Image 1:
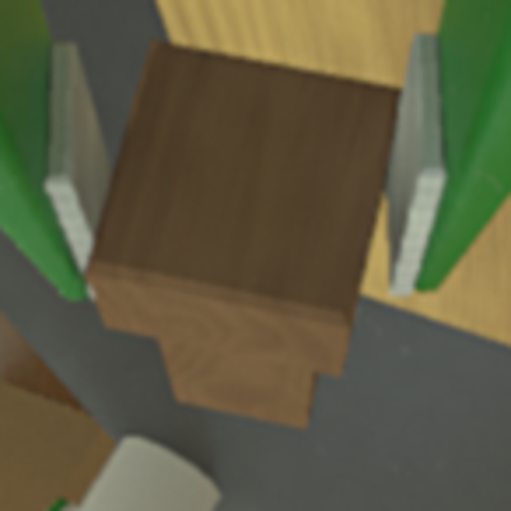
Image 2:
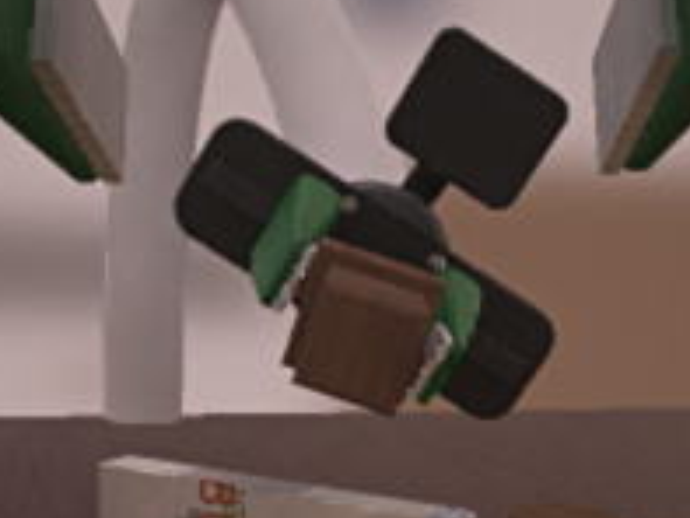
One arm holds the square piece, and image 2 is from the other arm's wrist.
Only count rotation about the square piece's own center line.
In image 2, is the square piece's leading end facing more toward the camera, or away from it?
Toward
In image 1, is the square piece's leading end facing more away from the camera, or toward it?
Away
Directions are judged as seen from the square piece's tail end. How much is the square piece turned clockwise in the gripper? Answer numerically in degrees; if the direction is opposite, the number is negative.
14
